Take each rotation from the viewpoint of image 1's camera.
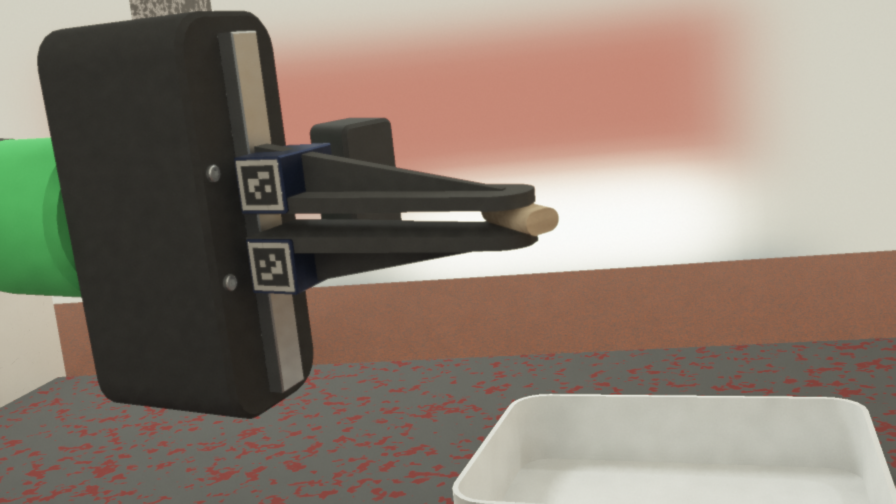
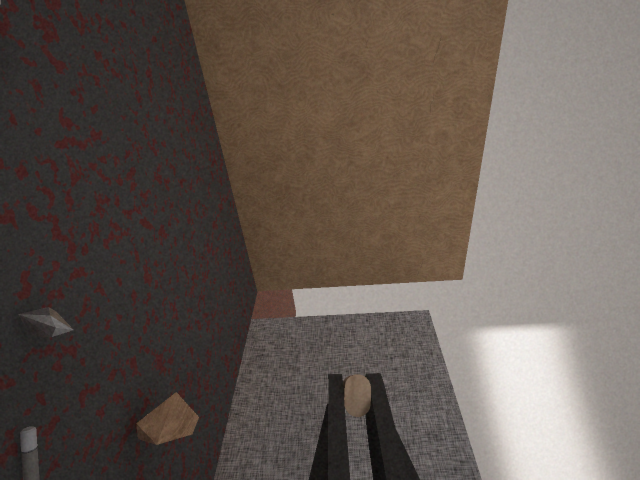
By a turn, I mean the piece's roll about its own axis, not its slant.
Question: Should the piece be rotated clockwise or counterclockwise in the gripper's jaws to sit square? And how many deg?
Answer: 5° clockwise
